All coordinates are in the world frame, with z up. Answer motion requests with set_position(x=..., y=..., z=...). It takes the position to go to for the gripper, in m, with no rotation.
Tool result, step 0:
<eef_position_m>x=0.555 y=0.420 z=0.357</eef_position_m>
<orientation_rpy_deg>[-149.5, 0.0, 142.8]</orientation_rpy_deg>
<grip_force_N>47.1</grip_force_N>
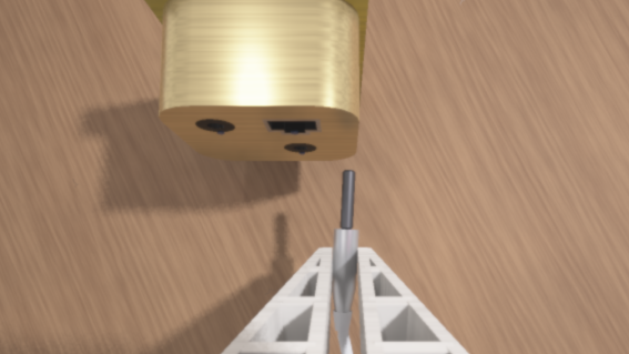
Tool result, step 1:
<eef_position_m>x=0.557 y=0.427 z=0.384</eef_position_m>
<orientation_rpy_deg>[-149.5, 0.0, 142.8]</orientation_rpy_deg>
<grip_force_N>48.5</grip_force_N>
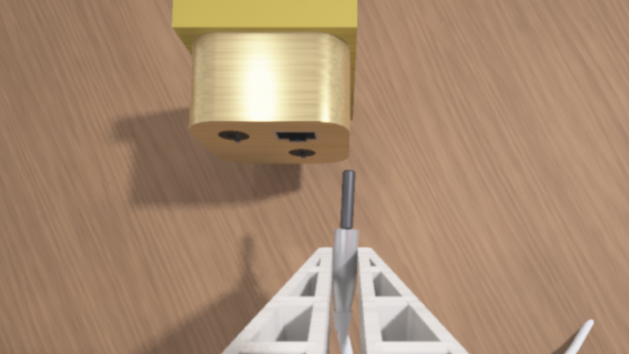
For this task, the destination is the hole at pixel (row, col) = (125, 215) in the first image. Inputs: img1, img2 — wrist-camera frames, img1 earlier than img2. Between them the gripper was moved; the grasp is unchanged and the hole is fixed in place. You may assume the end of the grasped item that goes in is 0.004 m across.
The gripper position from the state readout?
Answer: x=0.557 y=0.427 z=0.384
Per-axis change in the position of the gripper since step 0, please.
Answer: x=0.002 y=0.007 z=0.027
